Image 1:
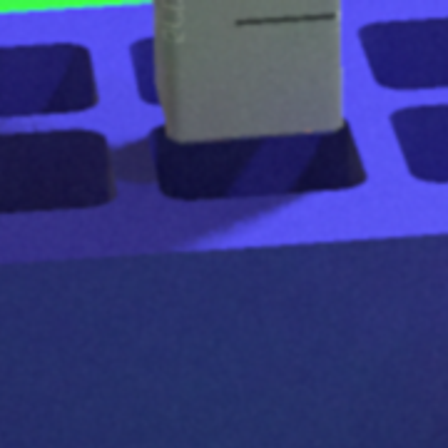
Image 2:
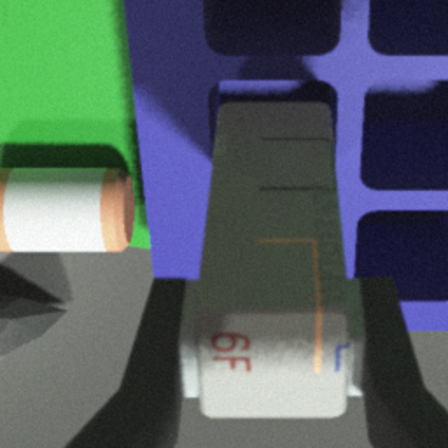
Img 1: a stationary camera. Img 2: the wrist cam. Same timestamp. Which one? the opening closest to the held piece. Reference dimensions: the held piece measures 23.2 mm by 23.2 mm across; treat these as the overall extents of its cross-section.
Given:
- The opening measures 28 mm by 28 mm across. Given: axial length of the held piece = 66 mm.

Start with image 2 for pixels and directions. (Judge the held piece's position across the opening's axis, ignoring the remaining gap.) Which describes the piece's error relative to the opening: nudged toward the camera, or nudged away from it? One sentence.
It's nudged toward the camera.
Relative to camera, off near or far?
Near
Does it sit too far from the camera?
No.
